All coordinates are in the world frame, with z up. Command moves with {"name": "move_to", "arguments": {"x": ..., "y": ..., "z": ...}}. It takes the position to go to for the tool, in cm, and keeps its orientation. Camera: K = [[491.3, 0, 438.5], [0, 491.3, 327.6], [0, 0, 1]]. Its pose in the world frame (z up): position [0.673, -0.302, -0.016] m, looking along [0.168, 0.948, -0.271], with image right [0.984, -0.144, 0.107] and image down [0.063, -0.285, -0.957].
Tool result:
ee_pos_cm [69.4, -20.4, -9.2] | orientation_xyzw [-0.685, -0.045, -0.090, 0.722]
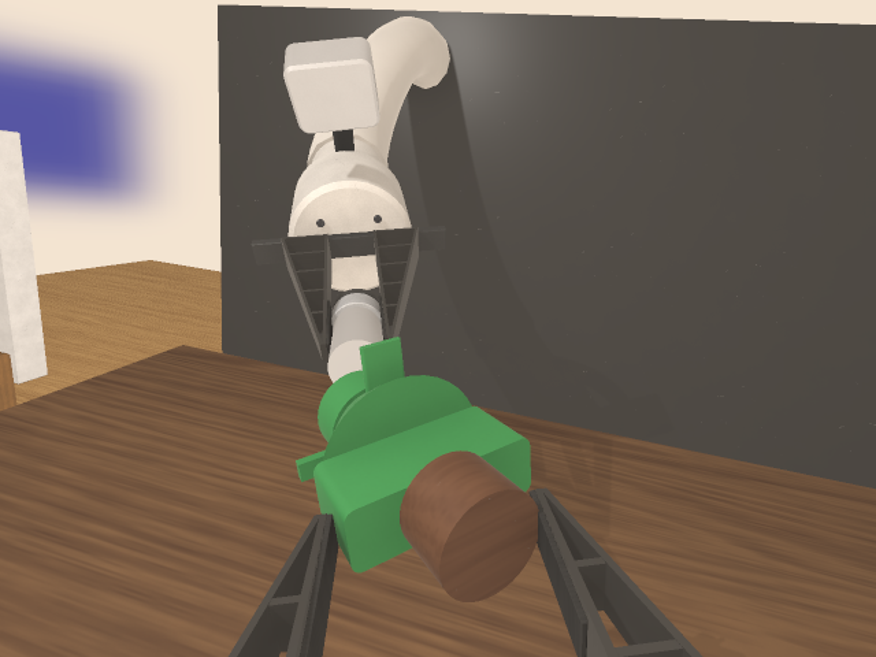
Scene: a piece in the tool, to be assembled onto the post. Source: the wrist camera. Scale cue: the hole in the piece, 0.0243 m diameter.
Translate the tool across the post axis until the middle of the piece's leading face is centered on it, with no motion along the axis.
{"name": "move_to", "arguments": {"x": 69.3, "y": -20.4, "z": -9.0}}
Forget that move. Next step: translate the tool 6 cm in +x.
{"name": "move_to", "arguments": {"x": 75.4, "y": -20.4, "z": -9.2}}
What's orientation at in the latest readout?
[-0.685, -0.045, -0.090, 0.722]
